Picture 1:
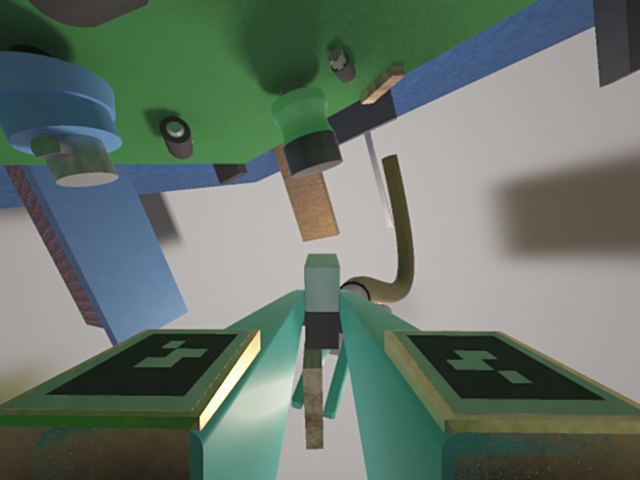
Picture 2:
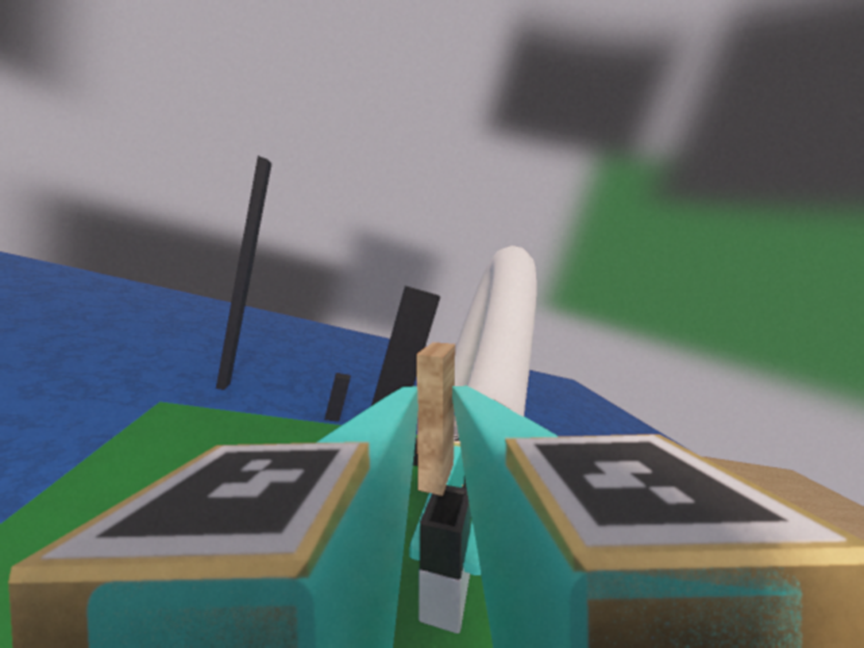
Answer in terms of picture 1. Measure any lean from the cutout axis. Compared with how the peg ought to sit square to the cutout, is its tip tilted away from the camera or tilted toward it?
Toward it
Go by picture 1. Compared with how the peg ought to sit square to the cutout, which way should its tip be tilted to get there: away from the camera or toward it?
Away from the camera
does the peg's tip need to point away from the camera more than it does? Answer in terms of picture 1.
yes
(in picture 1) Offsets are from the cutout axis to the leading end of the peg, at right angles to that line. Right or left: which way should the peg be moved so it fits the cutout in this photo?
right
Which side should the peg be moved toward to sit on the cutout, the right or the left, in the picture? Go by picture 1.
right
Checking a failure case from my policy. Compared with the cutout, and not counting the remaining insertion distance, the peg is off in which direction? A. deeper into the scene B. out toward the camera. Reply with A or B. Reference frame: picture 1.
B
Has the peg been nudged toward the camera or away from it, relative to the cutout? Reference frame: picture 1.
Toward it
